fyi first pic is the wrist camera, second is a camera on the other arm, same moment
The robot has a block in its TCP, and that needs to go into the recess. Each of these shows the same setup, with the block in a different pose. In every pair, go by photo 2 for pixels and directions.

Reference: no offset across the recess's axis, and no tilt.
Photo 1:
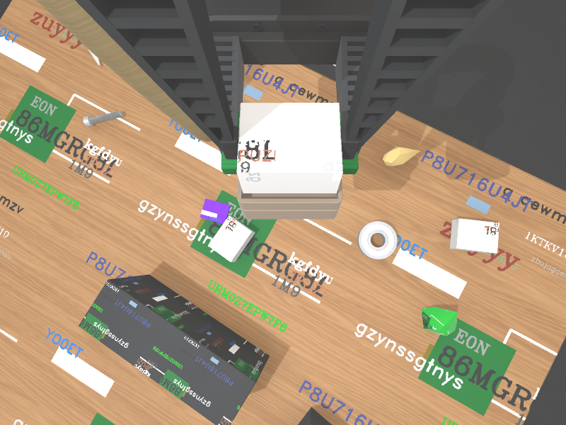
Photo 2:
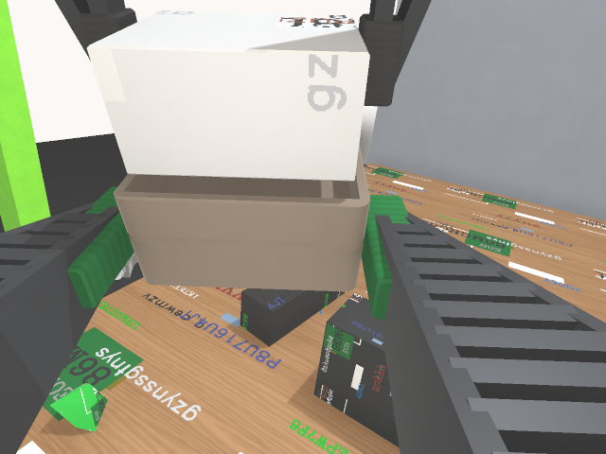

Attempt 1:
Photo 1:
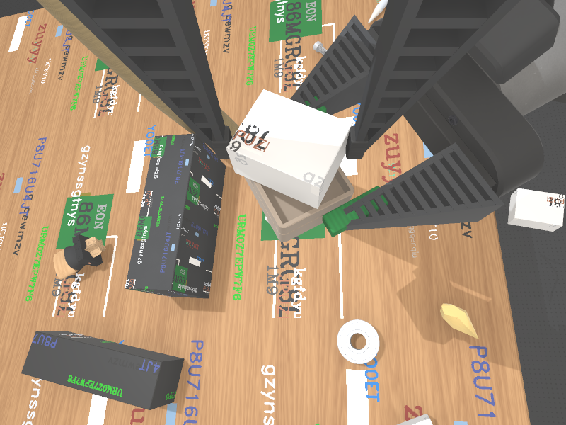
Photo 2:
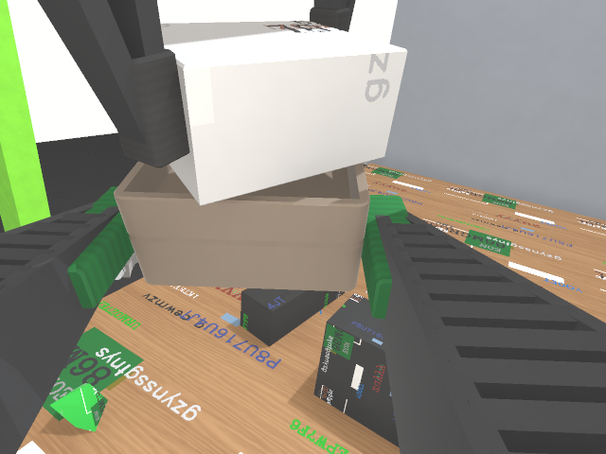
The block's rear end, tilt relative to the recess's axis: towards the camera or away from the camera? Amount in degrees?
away, 2 deg
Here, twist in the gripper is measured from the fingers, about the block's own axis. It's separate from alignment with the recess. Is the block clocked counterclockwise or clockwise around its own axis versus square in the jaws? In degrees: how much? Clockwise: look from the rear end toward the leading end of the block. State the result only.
clockwise, 27 deg
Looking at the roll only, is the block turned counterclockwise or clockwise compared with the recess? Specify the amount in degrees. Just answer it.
counterclockwise, 35 deg

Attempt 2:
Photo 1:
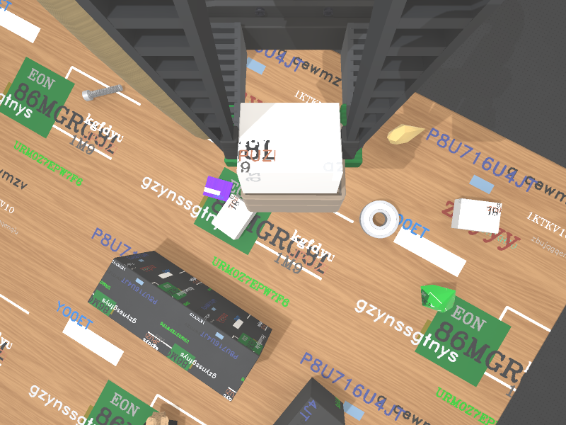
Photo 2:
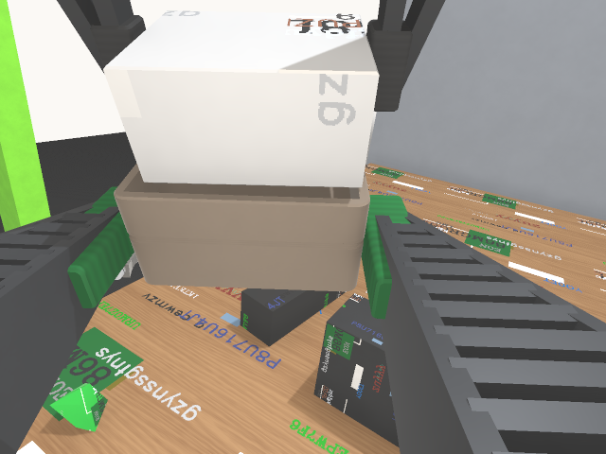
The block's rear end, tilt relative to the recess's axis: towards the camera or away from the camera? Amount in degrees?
towards, 5 deg
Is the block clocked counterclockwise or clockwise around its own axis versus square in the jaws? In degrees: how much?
0 deg
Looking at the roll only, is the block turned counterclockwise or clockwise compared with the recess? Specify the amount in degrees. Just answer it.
0 deg

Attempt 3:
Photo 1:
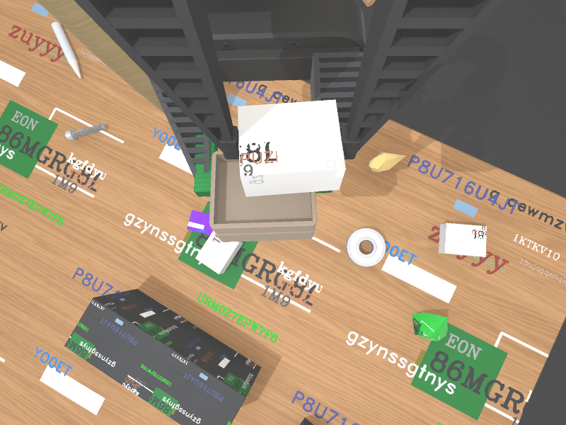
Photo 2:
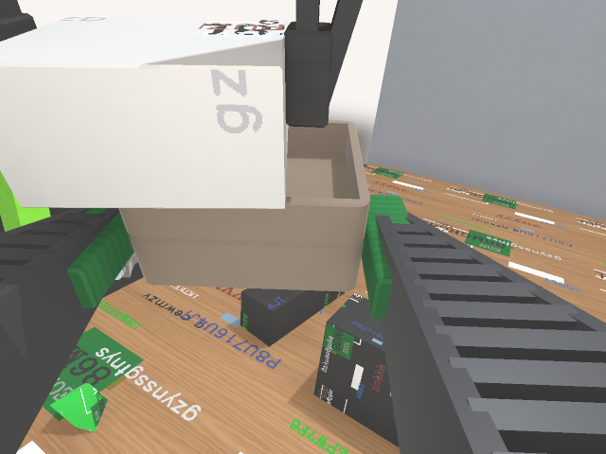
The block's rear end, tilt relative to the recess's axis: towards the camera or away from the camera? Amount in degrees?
0 deg
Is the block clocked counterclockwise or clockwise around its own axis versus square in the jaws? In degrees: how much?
counterclockwise, 5 deg
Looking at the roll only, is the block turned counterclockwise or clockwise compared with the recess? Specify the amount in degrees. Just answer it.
counterclockwise, 3 deg

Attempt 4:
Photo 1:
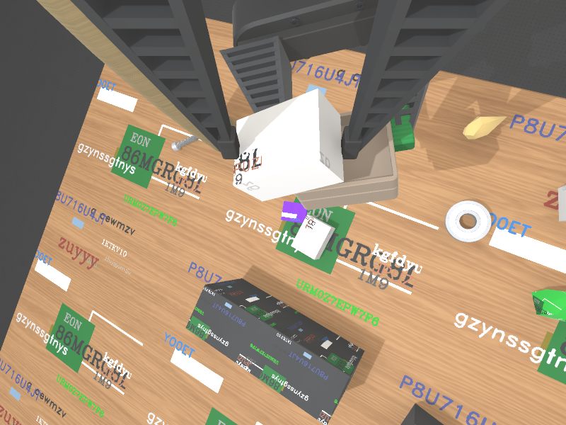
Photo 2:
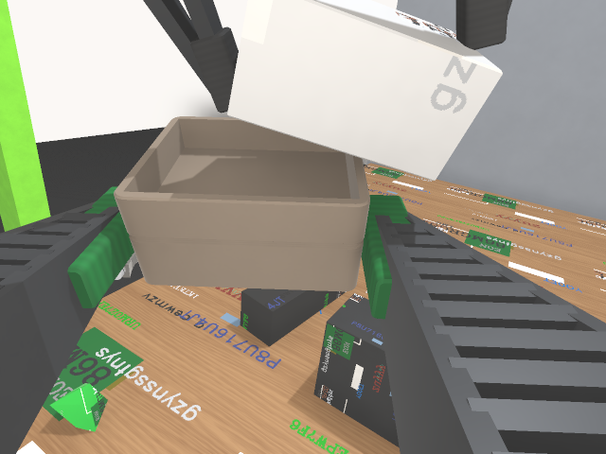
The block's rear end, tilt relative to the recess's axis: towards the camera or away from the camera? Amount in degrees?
towards, 1 deg
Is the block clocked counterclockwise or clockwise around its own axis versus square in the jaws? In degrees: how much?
0 deg
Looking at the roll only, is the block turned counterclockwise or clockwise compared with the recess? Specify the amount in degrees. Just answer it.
clockwise, 2 deg
